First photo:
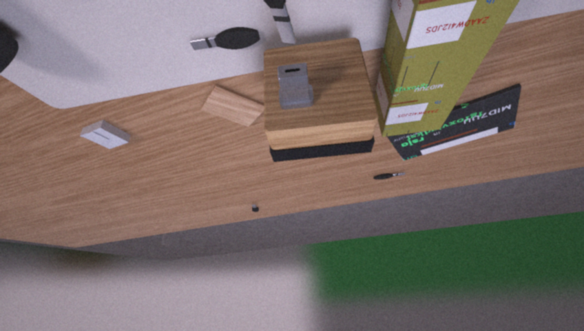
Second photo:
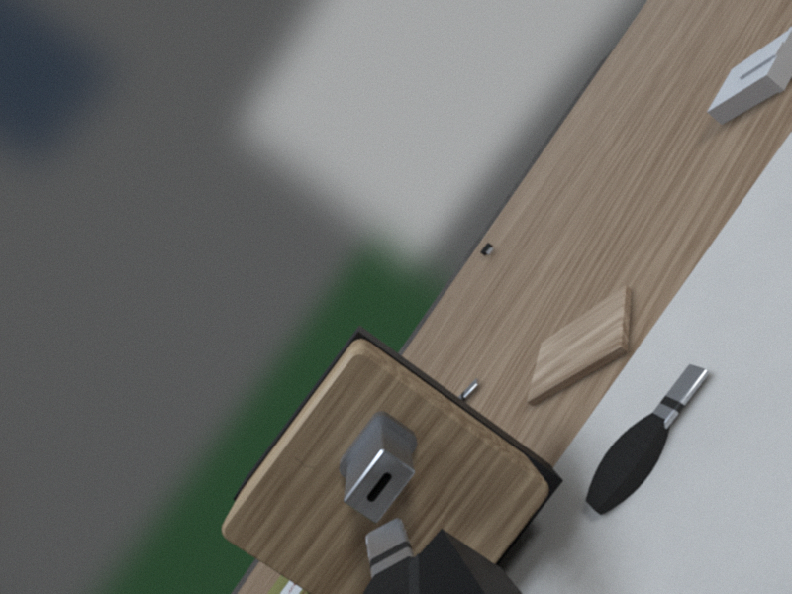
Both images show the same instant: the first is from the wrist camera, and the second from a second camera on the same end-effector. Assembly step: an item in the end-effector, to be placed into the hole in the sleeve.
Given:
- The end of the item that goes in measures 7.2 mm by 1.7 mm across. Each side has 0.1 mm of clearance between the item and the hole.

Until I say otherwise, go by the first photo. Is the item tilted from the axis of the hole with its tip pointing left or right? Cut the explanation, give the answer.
Right

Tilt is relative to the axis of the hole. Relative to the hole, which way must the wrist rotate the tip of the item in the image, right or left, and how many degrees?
Left, 9 degrees

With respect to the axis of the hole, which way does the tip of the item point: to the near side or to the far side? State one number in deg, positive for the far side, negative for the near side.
1

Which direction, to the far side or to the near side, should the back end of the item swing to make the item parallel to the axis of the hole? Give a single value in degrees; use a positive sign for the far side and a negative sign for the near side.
1

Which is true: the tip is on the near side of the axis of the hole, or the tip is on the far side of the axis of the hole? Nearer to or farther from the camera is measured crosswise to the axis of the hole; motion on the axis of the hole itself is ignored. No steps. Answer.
Far side

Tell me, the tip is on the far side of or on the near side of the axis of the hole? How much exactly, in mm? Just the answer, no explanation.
Far side, 1.2 mm

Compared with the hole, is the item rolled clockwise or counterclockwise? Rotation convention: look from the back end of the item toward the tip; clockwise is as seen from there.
Clockwise
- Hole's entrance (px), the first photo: [292, 70]
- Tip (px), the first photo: [289, 41]
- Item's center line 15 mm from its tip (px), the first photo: [278, 9]
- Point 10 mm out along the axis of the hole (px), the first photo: [289, 52]
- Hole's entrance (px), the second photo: [379, 487]
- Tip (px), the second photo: [384, 529]
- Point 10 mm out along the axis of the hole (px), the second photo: [380, 511]
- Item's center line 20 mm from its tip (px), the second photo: [397, 585]
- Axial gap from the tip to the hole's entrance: 14.8 mm
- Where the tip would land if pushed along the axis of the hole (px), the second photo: [382, 492]
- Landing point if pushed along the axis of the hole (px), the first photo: [293, 68]
